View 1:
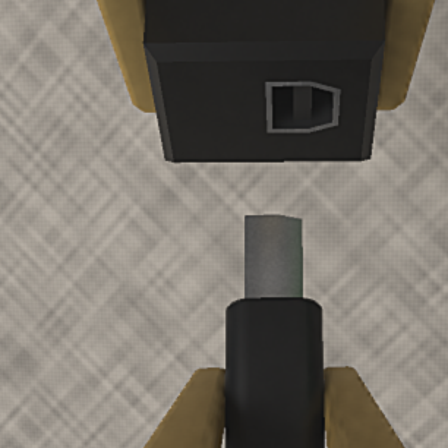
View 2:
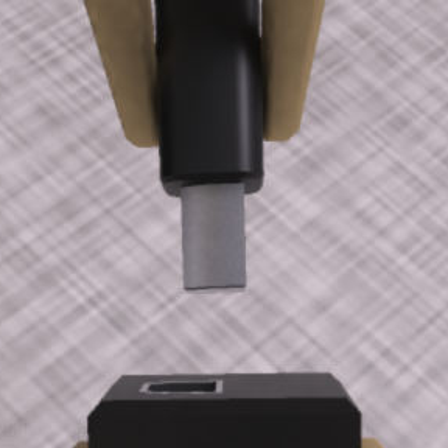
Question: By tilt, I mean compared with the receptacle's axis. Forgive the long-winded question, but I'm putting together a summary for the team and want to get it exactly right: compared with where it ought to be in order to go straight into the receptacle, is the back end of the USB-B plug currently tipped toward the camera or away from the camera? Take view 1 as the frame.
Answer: Away

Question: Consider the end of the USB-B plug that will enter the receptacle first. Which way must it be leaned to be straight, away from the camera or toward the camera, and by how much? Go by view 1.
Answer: Away from the camera, 8°

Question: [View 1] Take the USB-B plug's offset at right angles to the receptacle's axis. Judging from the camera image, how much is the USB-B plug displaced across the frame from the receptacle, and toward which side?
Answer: 3.5 mm toward the left

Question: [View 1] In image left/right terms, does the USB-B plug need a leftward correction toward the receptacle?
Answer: No

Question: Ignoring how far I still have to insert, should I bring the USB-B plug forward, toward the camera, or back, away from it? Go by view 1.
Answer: I should bring it forward.

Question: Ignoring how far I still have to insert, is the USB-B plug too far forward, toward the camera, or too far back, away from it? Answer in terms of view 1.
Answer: It's too far back.

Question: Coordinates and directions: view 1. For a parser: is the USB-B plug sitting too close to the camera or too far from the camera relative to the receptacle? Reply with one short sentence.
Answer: It is too far from the camera.
